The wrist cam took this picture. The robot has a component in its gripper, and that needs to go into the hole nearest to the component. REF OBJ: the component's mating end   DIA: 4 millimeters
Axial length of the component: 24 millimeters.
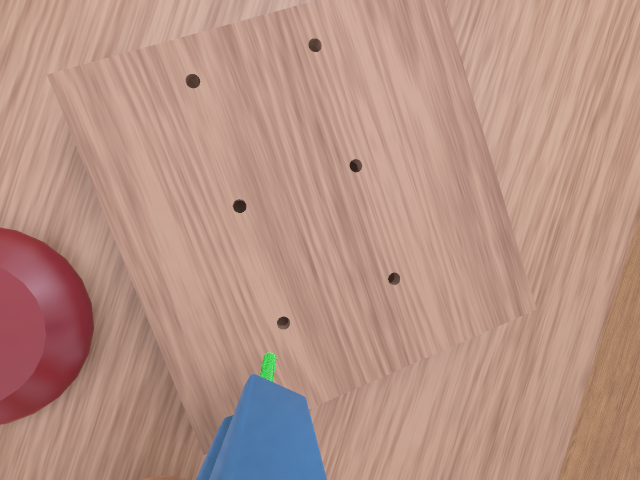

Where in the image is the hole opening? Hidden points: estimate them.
x=283, y=323
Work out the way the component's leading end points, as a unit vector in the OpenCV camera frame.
[0.00, -0.33, 0.94]
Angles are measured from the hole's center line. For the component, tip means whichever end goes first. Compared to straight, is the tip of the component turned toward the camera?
Yes
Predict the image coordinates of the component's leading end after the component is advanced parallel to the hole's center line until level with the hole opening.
x=267, y=339
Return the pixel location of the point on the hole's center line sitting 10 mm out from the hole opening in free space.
x=286, y=330
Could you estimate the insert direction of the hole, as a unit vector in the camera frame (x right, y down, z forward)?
[-0.16, -0.04, 0.99]
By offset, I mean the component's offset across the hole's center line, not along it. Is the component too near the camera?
No
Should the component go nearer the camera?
Yes
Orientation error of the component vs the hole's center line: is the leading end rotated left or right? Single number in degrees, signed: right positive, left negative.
13
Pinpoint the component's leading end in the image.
x=270, y=357
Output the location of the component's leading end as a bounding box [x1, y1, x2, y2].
[263, 351, 276, 363]
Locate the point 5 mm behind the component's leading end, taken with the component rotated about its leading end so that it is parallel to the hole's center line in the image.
x=270, y=363
